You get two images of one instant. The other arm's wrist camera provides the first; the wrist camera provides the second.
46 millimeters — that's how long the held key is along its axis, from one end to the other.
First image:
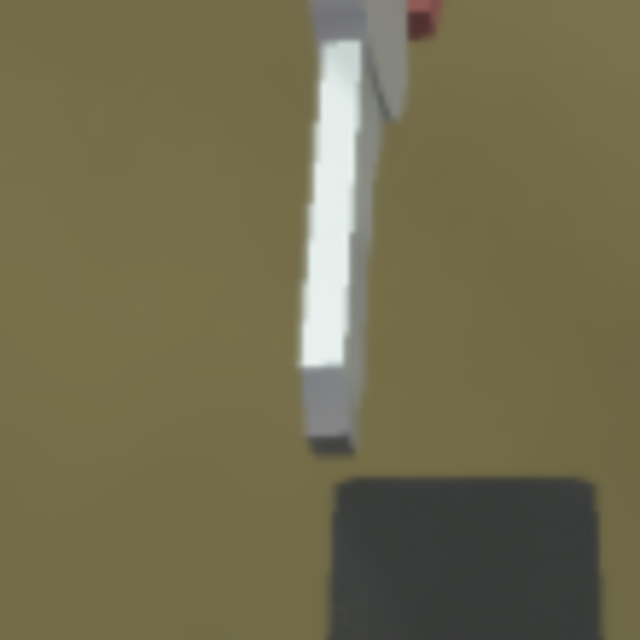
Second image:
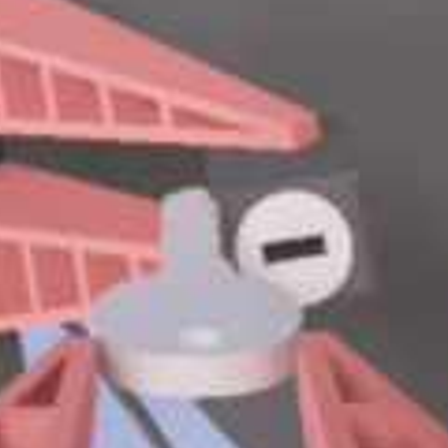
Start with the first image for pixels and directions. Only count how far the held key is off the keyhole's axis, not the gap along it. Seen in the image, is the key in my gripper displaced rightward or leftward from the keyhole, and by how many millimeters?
Leftward, 8.0 mm
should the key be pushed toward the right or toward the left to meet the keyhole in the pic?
toward the right
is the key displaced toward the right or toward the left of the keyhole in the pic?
toward the left
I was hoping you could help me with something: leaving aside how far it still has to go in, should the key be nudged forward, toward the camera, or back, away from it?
back
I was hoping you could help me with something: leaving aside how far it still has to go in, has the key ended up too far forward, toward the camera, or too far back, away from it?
forward
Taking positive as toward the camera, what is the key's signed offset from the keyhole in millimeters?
+9.9 mm
